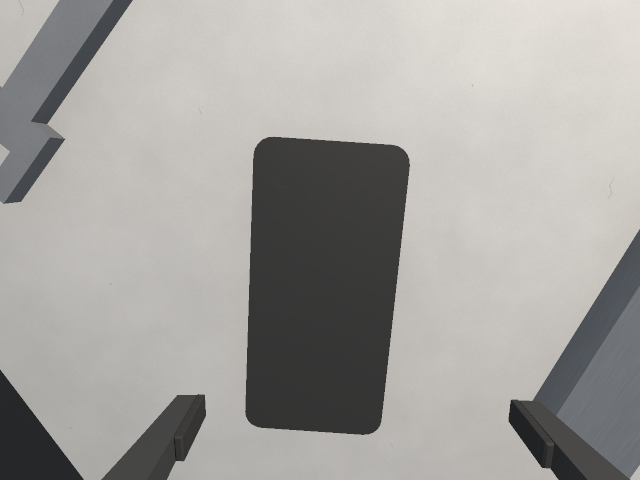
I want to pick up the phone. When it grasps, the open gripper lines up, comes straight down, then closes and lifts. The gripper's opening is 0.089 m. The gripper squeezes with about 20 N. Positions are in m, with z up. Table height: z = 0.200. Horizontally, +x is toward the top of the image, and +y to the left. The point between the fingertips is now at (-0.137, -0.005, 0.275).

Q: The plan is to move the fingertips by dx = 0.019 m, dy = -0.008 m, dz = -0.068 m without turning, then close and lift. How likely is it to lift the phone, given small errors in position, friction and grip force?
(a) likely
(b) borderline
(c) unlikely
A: c
